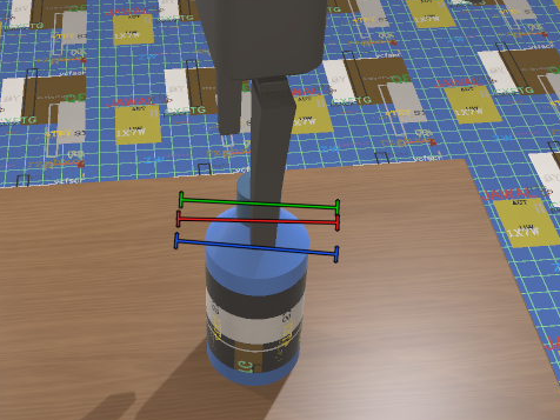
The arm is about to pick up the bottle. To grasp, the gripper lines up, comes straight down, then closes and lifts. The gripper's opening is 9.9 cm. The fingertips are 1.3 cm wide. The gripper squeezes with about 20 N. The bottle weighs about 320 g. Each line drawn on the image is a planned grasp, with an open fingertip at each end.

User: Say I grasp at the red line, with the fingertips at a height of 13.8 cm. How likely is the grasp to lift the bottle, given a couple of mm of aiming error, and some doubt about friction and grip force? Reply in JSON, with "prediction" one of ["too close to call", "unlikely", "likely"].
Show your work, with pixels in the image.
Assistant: Open fingertips: (178, 218) and (337, 222)
Way in: clear.
The fingers overlap it by 2.3 cm from their tips.
Width at the pads: 2.7 cm
Once gripped, the pads press on it about 5° from head-on.
Weight: about 320 g
Center of mass: (255, 288), 0.9 cm horizontally from the middle of where it's gripped
The pads can hold that.
Answer: {"prediction": "likely"}
